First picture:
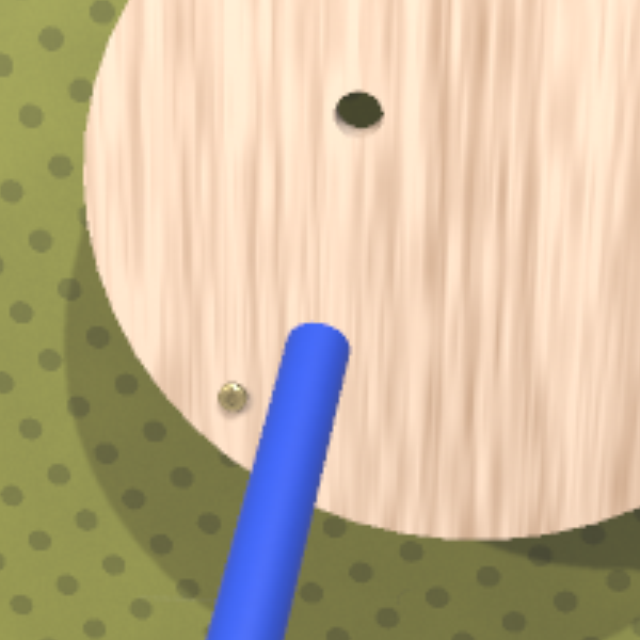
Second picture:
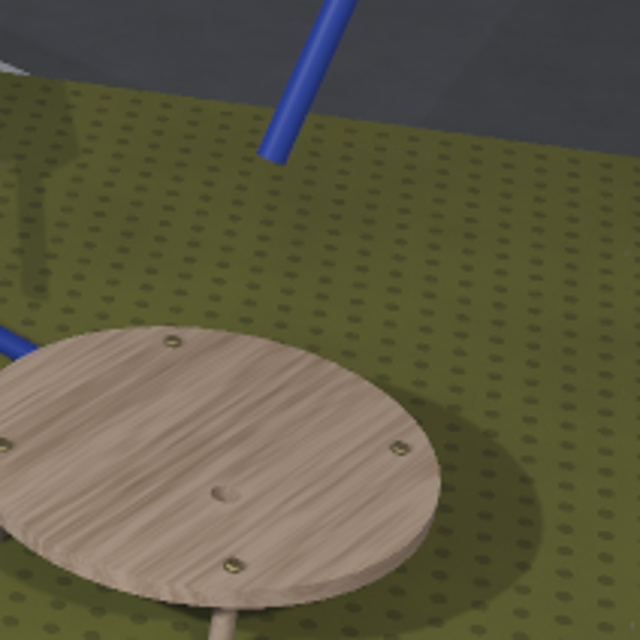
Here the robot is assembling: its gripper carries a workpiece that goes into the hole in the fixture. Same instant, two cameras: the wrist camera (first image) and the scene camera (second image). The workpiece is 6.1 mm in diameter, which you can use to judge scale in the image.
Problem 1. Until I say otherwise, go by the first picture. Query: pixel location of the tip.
[318, 346]
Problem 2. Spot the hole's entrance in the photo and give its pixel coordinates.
[358, 115]
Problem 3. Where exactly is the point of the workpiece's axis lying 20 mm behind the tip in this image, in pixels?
[278, 503]
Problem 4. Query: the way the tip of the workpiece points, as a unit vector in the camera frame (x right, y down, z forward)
[0.23, -0.61, 0.76]
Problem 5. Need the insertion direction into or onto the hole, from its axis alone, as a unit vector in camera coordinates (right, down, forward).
[0.15, -0.31, 0.94]
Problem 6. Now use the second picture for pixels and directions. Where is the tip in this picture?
[271, 157]
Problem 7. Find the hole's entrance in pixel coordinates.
[225, 494]
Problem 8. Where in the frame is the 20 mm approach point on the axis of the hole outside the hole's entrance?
[238, 417]
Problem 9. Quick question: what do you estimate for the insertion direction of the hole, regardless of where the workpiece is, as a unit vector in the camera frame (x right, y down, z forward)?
[-0.01, 0.80, 0.60]
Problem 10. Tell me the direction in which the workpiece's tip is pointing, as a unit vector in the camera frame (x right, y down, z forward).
[-0.31, 0.85, 0.41]
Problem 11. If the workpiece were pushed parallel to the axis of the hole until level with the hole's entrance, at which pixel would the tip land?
[215, 495]
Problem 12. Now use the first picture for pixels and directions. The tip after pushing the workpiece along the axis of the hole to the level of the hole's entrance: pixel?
[369, 101]
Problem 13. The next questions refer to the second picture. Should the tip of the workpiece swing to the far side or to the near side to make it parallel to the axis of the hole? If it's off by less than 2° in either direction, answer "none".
Far side
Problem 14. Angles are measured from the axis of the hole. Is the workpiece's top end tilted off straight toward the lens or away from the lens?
Away from the lens, 15 degrees.
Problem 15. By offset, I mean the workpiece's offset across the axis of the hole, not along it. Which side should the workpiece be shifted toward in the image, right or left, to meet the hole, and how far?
Right, 2 mm
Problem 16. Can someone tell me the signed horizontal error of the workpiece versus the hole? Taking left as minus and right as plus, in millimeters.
-2 mm
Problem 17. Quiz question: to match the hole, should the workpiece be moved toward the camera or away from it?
Away from it
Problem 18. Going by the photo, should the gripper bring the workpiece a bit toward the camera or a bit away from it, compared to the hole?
A bit away from the camera, 1 mm.
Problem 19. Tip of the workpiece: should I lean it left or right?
Right.
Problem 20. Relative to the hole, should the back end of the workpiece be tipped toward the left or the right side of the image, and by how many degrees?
Toward the left side, 14 degrees
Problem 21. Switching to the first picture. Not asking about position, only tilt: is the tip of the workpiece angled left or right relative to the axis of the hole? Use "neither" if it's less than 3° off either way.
neither
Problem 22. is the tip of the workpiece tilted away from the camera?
no
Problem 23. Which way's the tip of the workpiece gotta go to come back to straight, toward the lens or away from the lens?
Away
